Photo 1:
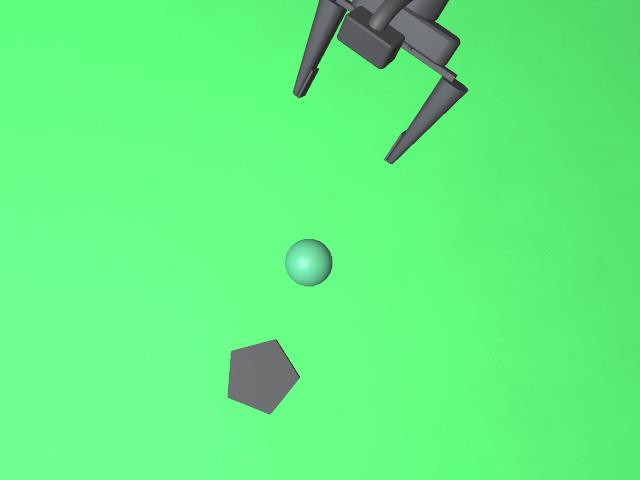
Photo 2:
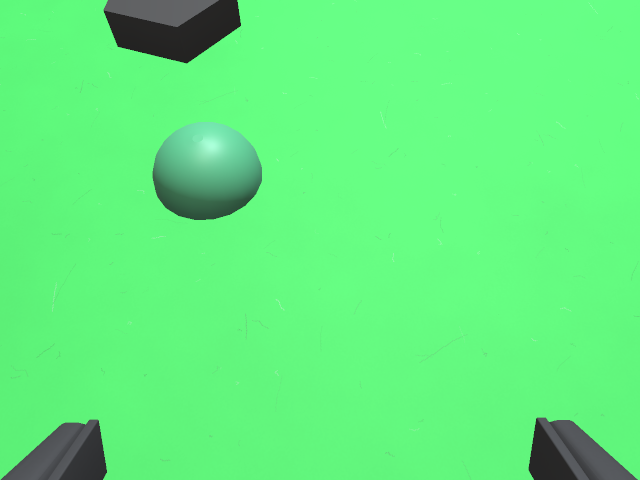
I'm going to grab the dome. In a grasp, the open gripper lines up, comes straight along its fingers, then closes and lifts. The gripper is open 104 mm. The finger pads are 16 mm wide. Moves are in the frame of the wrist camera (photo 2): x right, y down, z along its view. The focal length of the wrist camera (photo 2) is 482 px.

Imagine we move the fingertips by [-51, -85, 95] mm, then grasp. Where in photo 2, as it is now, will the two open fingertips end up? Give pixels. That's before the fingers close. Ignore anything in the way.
[85, 159] and [322, 158]

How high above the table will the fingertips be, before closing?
12 mm

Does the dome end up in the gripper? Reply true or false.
true
